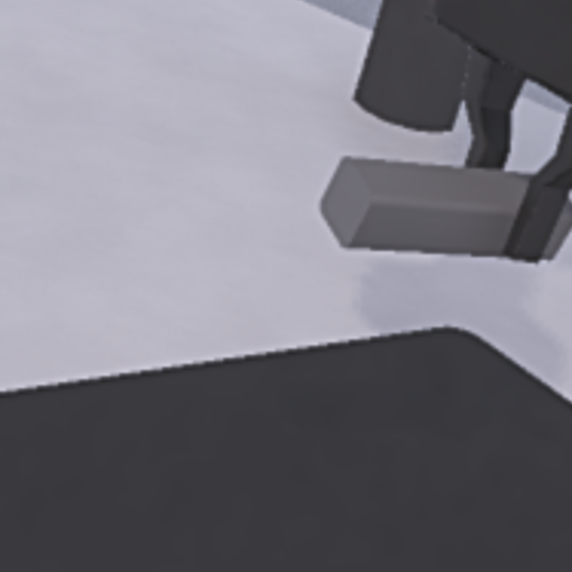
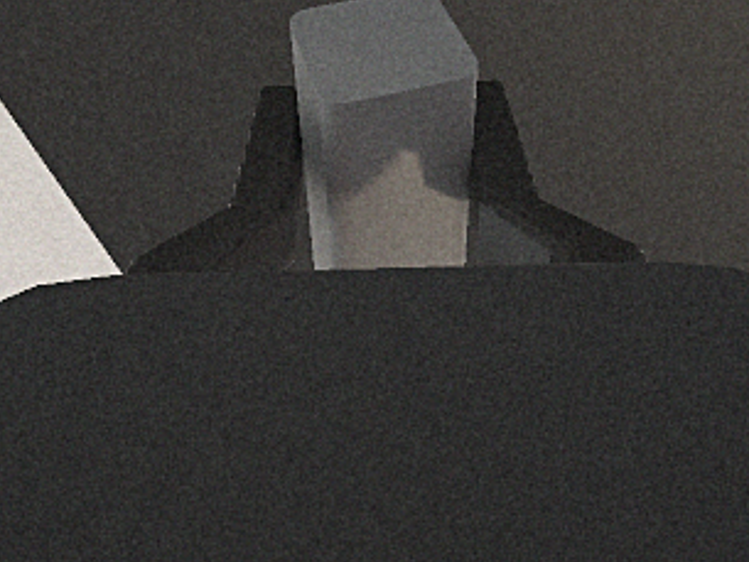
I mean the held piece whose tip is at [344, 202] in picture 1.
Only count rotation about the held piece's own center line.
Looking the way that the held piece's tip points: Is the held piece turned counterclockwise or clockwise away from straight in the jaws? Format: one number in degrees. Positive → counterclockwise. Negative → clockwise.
16
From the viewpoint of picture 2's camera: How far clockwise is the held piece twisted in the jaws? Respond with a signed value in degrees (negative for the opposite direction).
-16
